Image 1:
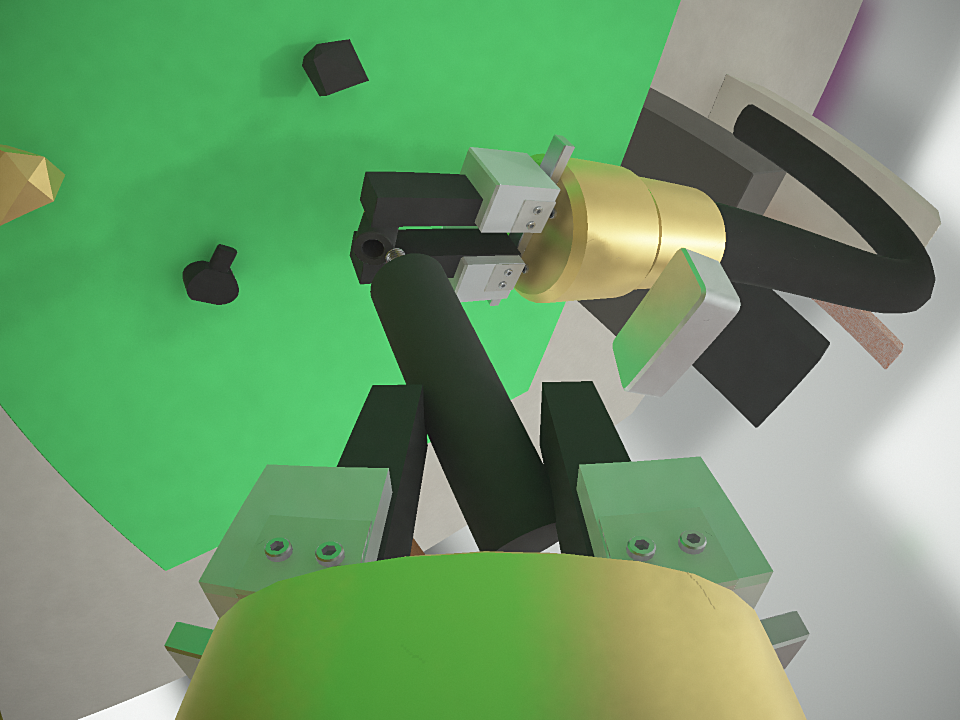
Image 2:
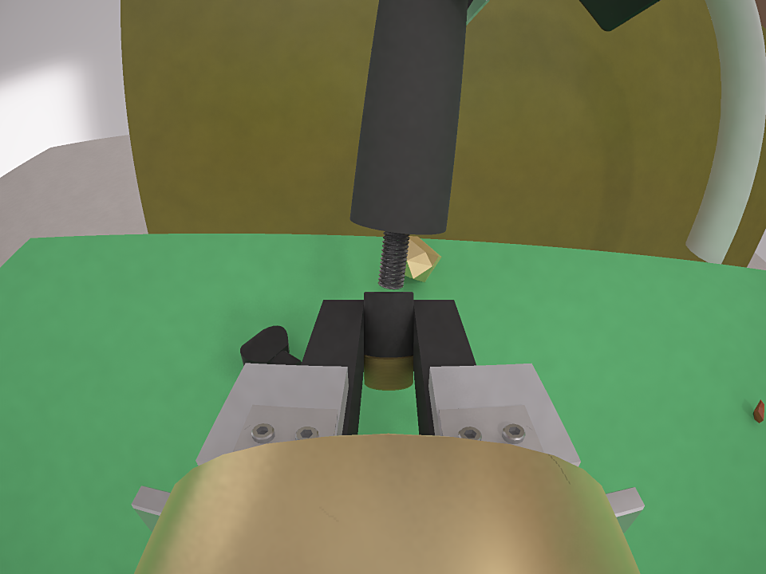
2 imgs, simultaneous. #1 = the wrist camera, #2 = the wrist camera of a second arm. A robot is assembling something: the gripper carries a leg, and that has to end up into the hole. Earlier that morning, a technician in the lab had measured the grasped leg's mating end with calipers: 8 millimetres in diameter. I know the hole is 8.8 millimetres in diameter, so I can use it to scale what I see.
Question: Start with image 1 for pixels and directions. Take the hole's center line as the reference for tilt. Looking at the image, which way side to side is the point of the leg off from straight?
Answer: Left
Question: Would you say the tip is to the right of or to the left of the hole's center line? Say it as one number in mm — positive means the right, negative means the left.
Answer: 8.9
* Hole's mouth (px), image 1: [372, 249]
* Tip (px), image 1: [394, 256]
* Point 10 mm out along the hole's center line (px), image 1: [368, 265]
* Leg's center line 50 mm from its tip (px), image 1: [435, 345]
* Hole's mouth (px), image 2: [388, 291]
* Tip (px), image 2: [390, 285]
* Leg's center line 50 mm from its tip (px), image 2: [410, 115]
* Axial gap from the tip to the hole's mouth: 2.1 mm
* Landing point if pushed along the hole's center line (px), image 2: [390, 292]
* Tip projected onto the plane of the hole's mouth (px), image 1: [395, 252]
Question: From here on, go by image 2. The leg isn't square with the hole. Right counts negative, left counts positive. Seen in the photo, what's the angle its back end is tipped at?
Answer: -6°
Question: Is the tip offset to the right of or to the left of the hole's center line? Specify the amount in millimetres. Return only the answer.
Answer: Right, 0.6 mm
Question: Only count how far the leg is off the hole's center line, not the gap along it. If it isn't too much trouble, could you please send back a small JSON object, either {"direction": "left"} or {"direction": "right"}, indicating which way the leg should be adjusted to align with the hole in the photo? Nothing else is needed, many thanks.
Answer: {"direction": "left"}
